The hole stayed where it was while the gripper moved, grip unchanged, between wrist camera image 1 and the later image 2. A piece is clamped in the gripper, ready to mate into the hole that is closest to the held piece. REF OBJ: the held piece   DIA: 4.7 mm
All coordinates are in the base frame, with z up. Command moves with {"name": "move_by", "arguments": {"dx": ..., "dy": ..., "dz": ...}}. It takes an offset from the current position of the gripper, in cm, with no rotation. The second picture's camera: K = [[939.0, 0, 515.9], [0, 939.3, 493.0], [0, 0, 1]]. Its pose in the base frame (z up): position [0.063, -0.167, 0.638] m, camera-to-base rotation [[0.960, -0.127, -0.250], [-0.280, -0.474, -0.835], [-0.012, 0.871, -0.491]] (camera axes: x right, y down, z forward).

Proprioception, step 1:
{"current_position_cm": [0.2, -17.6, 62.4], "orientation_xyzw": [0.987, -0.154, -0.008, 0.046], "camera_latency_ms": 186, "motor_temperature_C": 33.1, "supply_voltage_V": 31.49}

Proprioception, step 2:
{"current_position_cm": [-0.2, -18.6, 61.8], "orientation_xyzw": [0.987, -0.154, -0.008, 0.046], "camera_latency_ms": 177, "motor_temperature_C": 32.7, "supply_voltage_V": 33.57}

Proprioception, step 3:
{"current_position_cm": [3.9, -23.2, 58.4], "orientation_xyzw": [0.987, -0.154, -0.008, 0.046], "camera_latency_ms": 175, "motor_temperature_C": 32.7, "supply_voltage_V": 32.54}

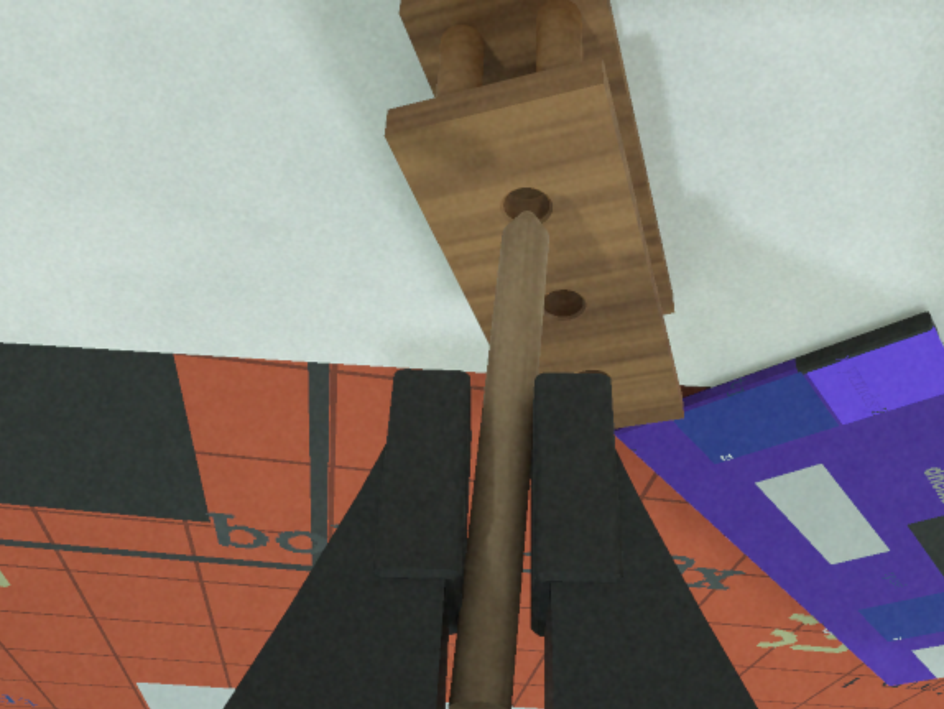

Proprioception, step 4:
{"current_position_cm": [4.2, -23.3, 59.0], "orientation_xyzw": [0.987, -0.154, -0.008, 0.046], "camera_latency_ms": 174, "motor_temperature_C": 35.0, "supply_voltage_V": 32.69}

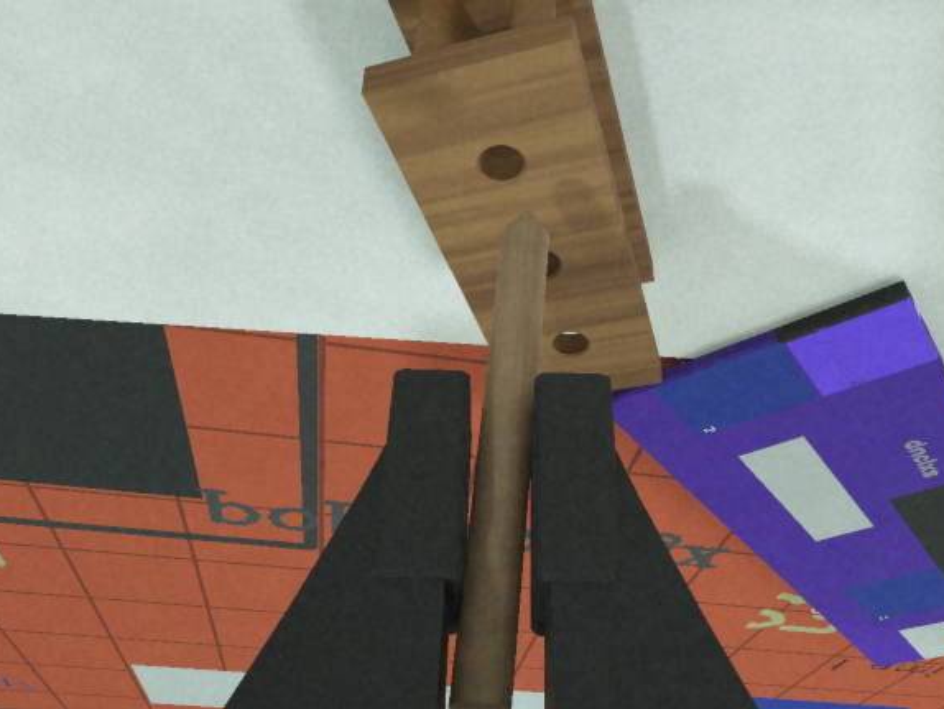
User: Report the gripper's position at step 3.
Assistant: [3.9, -23.2, 58.4]
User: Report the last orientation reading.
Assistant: [0.987, -0.154, -0.008, 0.046]
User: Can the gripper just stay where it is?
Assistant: {"name": "move_by", "arguments": {"dx": 0.0, "dy": 0.0, "dz": 0.0}}
